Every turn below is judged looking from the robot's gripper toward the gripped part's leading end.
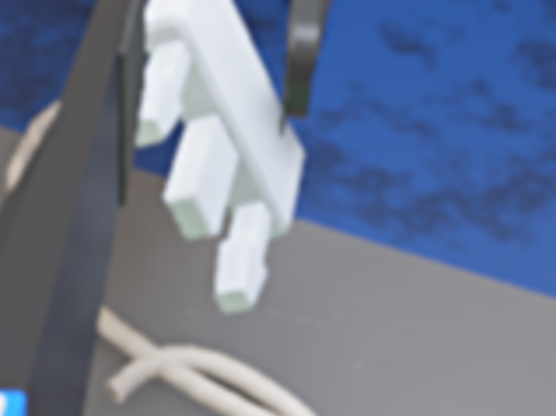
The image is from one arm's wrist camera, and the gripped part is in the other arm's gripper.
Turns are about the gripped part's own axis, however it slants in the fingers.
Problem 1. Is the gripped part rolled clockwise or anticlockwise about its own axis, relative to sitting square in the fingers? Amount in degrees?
27.7° clockwise
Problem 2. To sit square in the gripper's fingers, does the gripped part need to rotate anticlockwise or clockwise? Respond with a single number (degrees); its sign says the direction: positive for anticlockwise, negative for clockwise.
+27.7
